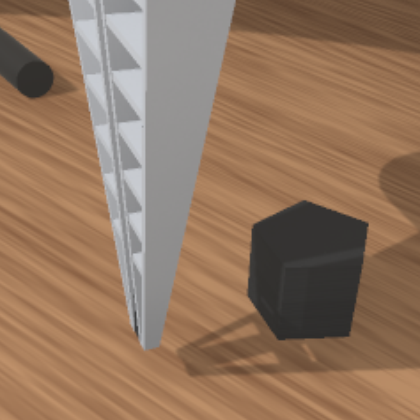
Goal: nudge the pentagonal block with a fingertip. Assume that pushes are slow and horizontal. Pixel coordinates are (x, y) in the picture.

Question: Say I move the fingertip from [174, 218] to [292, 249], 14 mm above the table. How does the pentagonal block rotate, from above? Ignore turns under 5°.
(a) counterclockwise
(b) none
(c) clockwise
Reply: c
